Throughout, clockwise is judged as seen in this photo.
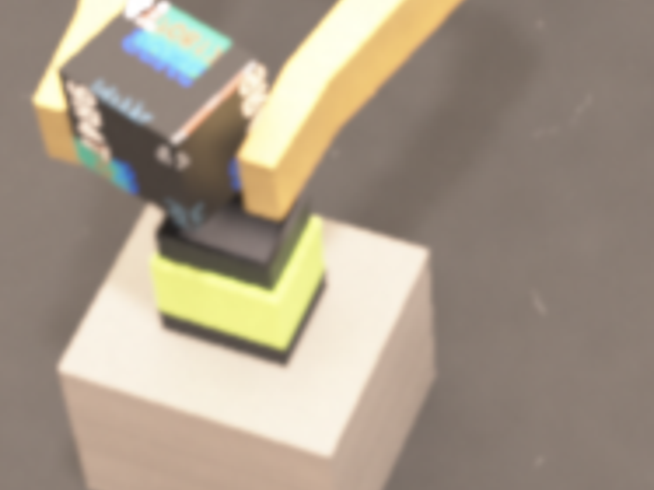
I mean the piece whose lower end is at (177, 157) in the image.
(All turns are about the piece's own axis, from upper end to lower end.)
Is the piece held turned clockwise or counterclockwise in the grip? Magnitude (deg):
Clockwise, 17°
